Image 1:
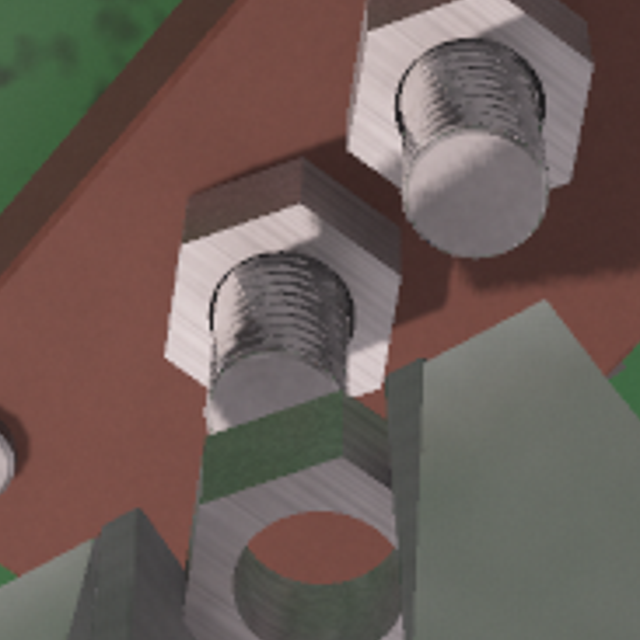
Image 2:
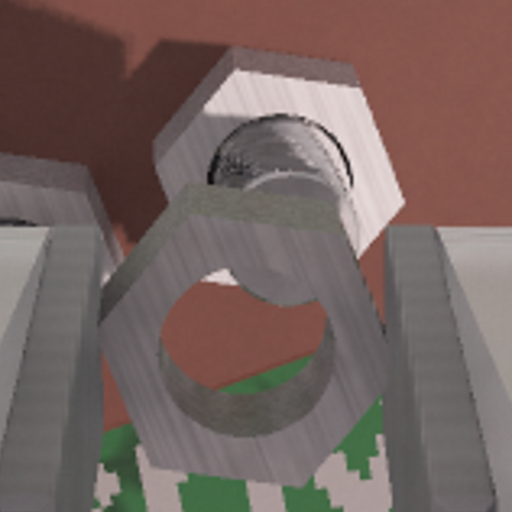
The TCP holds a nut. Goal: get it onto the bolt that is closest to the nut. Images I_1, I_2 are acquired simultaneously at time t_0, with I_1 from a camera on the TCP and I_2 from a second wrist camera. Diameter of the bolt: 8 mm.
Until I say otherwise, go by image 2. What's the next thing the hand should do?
Move the nut 3.1 mm to the right. Then slide it straight on.
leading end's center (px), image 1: (320, 512)
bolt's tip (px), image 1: (276, 415)
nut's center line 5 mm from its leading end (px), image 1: (320, 566)
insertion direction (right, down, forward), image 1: [0.03, -0.35, 0.93]
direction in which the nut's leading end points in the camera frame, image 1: [0.02, -0.37, 0.93]
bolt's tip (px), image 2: (290, 239)
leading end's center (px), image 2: (241, 312)
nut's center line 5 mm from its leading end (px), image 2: (245, 341)
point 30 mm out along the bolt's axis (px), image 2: (325, 424)
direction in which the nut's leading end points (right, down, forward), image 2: [-0.04, -0.21, 0.98]
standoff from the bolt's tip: 13.0 mm
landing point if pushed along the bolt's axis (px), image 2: (233, 241)
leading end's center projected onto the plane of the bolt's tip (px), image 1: (324, 389)
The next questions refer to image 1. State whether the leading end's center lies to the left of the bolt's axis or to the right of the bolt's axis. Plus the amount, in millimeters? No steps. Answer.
2.6 mm right
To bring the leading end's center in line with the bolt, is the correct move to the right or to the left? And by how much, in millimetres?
2.6 mm left
